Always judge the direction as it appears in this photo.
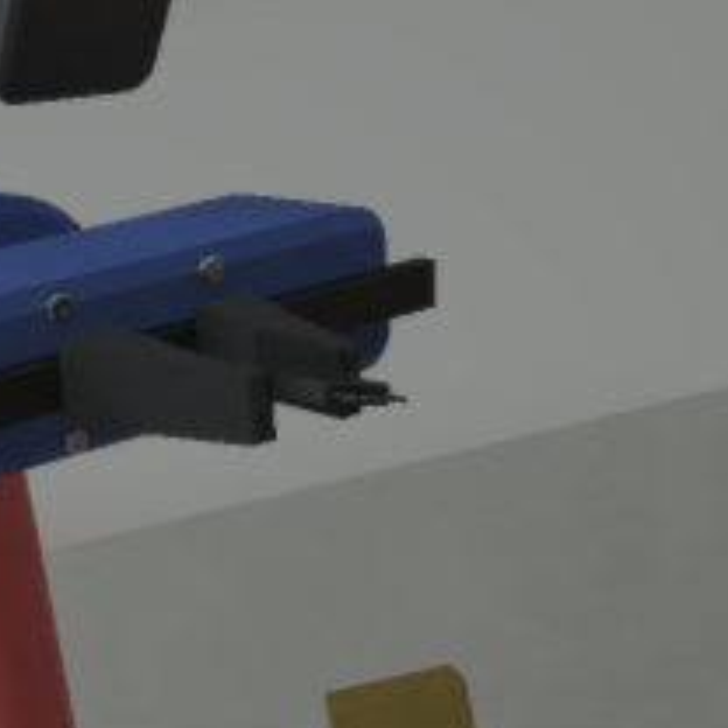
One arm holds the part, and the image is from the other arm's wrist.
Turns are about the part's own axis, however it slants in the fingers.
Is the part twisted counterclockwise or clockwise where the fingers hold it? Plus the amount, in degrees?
clockwise, 14°

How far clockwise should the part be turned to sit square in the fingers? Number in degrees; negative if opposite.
-14
